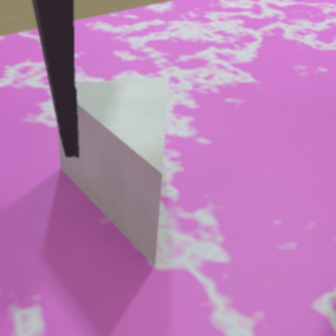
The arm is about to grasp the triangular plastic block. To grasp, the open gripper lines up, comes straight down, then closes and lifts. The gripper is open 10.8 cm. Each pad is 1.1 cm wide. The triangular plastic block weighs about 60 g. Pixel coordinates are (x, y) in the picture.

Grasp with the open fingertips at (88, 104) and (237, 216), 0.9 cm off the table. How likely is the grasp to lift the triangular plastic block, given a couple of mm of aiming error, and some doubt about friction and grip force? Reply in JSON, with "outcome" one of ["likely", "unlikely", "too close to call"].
{"outcome": "too close to call"}
